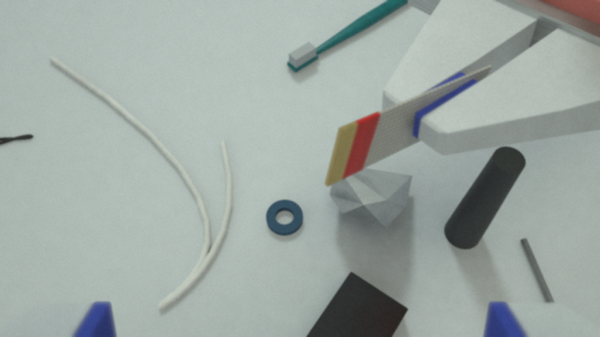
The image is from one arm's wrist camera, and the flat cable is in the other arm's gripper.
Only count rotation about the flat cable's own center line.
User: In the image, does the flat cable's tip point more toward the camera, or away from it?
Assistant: toward

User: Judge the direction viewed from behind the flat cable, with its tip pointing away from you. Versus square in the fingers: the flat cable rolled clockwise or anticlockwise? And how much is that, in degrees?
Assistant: anticlockwise, 7.2°
